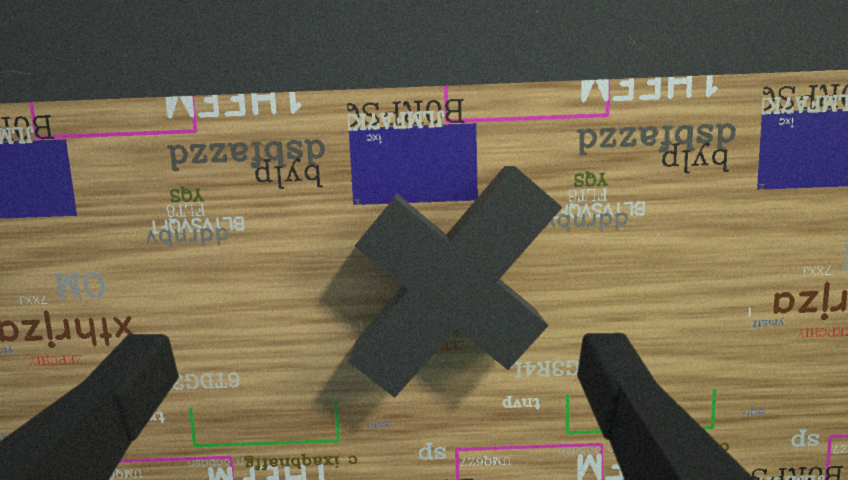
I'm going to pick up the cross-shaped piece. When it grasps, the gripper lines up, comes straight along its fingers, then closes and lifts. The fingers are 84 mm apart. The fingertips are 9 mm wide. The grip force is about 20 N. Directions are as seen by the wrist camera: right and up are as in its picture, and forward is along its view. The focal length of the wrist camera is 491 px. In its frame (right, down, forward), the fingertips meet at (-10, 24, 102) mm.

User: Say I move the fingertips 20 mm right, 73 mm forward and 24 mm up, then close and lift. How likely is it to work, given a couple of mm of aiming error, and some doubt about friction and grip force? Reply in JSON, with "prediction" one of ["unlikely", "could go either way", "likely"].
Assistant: {"prediction": "likely"}
